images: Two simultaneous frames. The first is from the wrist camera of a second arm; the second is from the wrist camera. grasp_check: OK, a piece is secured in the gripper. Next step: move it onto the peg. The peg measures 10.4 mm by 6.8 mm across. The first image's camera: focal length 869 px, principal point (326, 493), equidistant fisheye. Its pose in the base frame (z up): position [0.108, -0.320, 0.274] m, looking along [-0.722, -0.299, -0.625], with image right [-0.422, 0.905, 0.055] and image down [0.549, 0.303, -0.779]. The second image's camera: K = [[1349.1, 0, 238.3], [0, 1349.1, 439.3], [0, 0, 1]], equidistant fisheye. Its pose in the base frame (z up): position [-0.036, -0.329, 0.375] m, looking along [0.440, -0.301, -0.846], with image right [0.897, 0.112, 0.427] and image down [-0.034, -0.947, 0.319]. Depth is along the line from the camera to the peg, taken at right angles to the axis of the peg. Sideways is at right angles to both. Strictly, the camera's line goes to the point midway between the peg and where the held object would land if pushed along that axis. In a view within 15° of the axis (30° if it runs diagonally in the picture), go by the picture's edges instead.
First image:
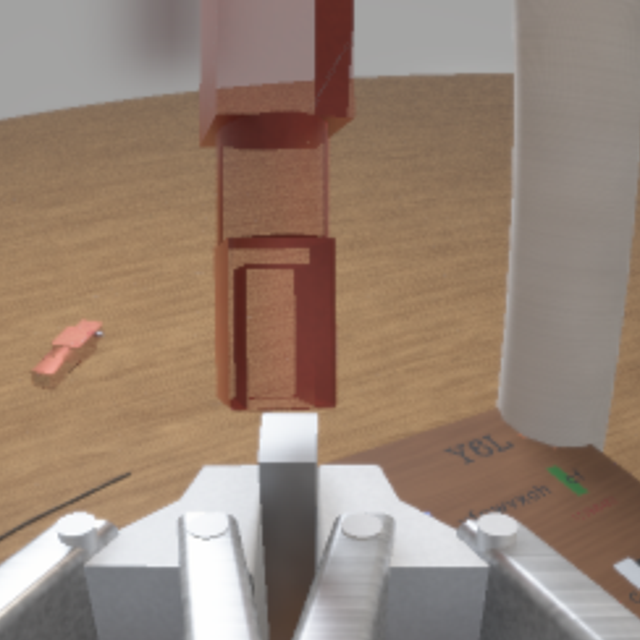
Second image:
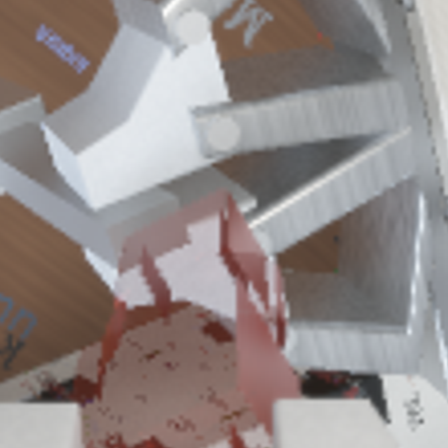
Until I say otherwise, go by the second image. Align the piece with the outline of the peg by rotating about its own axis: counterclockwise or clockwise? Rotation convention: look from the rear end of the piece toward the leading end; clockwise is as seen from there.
clockwise
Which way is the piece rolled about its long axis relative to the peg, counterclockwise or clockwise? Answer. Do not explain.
counterclockwise
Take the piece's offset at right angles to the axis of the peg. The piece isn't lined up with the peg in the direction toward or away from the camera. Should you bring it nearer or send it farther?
Nearer
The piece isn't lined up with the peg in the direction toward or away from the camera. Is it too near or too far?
Too far
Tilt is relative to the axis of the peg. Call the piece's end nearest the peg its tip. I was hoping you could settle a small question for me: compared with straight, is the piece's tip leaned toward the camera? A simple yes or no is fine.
No
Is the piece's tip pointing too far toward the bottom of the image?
No
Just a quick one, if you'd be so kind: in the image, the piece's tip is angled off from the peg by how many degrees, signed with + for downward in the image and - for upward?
-21°
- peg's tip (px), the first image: (288, 437)
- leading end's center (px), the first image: (273, 403)
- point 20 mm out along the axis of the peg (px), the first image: (284, 286)
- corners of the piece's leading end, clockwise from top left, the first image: (215, 398), (308, 395), (338, 408), (231, 412)
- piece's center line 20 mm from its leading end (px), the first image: (271, 227)
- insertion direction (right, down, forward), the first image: [0.00, 0.78, 0.62]
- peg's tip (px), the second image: (149, 235)
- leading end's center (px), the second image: (194, 248)
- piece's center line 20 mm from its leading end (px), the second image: (191, 318)
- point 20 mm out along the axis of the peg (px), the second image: (214, 275)
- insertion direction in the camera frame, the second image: [-0.44, -0.37, 0.82]
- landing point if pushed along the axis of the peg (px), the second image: (173, 235)
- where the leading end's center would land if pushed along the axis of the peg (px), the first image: (275, 452)
